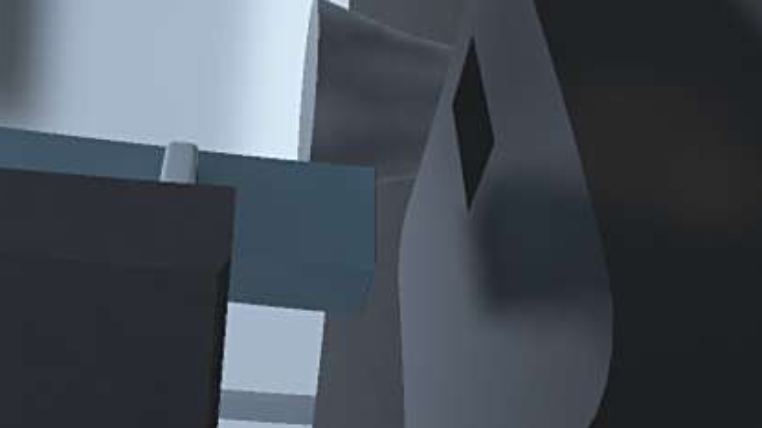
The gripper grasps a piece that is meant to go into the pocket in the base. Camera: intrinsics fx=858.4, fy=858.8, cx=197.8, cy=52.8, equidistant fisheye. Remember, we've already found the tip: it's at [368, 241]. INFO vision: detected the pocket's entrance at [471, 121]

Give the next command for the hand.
Move the piece 17 mm toward the top of the picture and 20 mm toward the viewer. Then slide it straight in.

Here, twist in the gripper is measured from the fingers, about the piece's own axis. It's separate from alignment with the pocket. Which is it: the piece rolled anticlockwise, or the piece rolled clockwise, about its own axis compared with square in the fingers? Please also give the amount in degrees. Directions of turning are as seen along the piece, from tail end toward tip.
Clockwise, 17°

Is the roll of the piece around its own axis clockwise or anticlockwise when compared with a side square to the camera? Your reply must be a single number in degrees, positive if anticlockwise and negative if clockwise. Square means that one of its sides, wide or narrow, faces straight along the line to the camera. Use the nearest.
+35
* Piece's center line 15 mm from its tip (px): [265, 231]
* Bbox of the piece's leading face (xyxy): [361, 167, 375, 315]
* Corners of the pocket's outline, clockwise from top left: [472, 33], [495, 142], [467, 213], [451, 105]
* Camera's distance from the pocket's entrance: 10.6 cm
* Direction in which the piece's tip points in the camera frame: [0.99, 0.10, -0.10]
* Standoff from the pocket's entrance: 9 mm
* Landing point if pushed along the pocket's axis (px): [426, 244]
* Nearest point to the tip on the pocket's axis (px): [403, 117]
